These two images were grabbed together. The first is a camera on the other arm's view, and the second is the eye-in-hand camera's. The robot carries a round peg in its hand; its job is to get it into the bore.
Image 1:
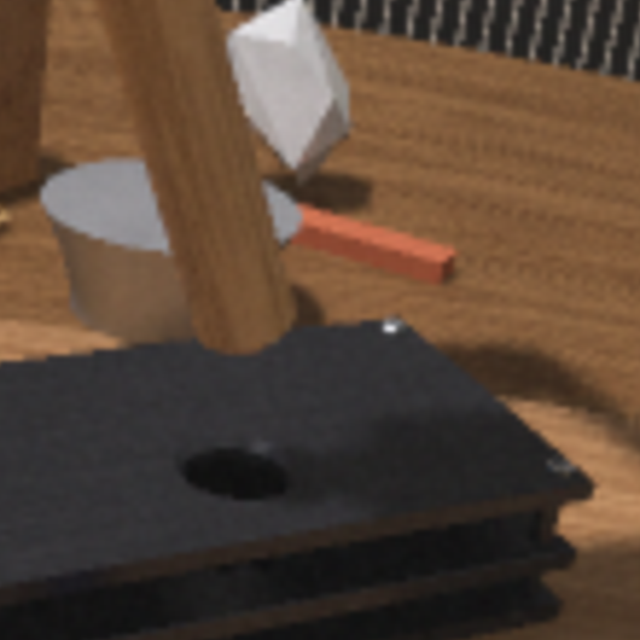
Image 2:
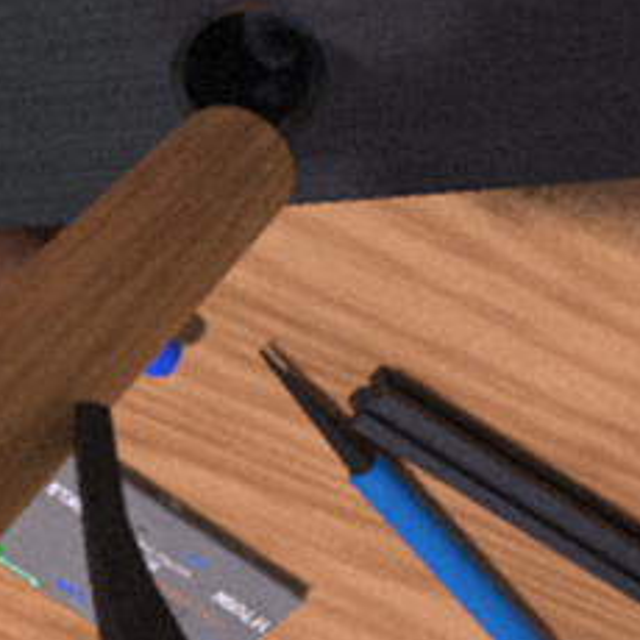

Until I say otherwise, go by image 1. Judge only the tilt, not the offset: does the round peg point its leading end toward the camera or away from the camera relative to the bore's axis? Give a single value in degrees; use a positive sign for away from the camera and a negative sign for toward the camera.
7.4
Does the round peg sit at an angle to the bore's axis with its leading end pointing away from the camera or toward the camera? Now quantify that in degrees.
away, 7.4 degrees
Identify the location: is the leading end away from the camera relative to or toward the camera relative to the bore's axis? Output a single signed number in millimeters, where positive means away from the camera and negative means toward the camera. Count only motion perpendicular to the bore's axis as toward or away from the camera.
-2
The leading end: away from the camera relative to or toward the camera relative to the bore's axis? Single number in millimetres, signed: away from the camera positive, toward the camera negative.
-2
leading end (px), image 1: (249, 332)
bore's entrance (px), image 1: (237, 466)
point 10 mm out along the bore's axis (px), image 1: (243, 418)
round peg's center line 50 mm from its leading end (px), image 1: (176, 73)
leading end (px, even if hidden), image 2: (235, 163)
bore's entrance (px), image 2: (247, 77)
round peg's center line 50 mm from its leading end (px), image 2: (70, 332)
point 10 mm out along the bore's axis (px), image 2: (247, 103)
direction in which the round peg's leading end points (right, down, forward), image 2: [0.51, -0.45, 0.73]
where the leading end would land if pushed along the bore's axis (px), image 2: (235, 83)
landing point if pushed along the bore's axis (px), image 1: (230, 470)
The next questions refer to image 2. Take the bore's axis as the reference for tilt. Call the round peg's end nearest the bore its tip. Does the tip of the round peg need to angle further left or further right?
Further left
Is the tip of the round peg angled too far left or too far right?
Too far right
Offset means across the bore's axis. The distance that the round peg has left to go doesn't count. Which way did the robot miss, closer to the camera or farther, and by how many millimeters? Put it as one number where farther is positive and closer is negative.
+1 mm
